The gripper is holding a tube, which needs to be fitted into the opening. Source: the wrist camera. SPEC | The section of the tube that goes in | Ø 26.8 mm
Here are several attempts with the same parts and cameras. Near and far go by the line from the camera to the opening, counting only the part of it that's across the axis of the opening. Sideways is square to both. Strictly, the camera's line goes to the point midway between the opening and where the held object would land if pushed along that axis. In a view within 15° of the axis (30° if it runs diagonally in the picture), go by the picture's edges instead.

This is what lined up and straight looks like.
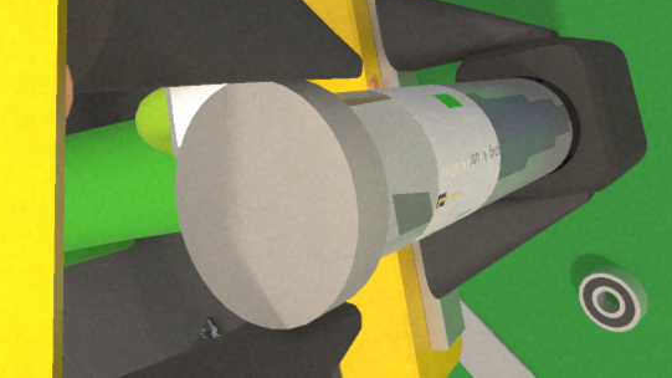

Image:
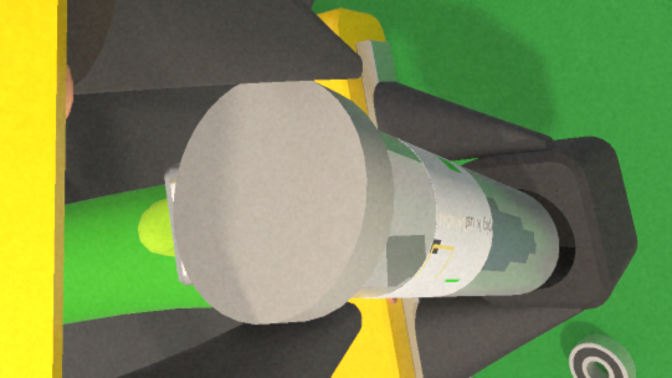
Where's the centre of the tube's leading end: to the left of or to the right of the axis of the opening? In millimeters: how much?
0 mm
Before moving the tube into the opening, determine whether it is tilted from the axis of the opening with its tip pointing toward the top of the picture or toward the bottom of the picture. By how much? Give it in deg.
Down, 17°
